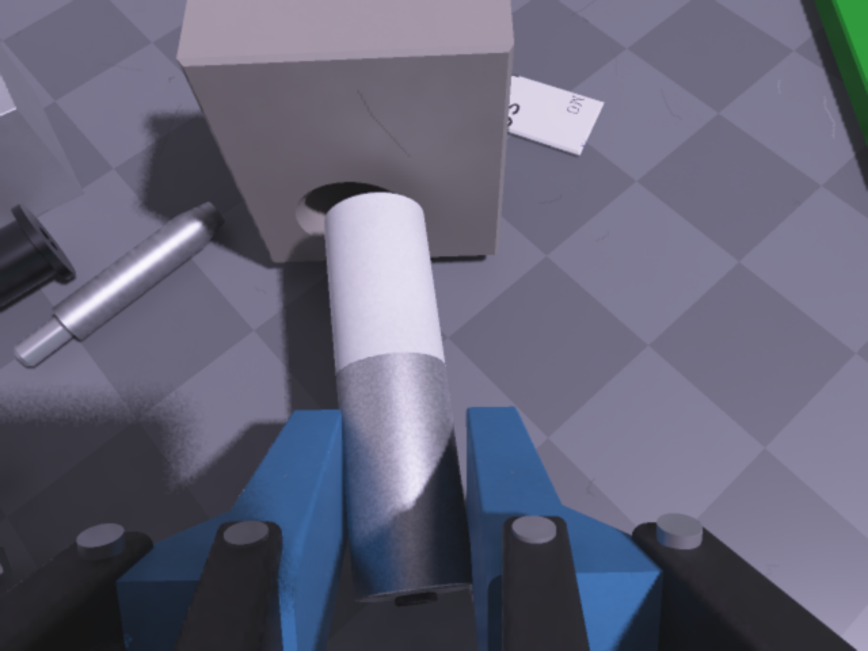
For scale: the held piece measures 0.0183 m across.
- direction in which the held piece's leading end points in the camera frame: [-0.13, -0.91, 0.39]
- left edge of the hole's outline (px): (303, 214)
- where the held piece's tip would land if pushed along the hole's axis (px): (374, 199)

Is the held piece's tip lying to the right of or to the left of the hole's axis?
right

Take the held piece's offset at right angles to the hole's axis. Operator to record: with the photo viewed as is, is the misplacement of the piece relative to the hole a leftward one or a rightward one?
Rightward
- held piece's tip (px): (374, 219)

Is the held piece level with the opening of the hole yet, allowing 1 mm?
no
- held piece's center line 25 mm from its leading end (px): (388, 345)
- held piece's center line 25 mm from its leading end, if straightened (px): (371, 344)

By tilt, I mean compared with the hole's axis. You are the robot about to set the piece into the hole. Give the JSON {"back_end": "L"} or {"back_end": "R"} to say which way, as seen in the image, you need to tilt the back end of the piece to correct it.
{"back_end": "L"}

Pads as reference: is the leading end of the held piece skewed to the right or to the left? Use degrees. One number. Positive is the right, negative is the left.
-6
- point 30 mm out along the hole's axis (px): (348, 360)

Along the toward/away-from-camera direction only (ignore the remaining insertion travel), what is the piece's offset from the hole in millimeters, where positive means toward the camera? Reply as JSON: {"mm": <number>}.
{"mm": 6}

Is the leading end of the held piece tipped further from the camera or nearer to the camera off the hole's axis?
nearer
